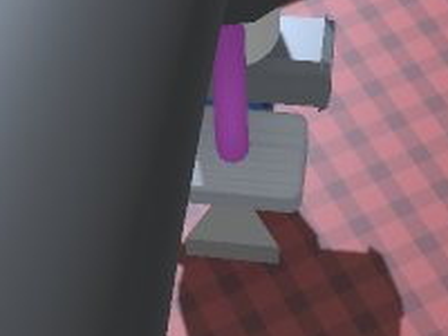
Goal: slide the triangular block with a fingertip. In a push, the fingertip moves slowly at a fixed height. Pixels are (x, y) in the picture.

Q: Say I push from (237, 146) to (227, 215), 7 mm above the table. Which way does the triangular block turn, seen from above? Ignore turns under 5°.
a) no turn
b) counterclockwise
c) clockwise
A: b
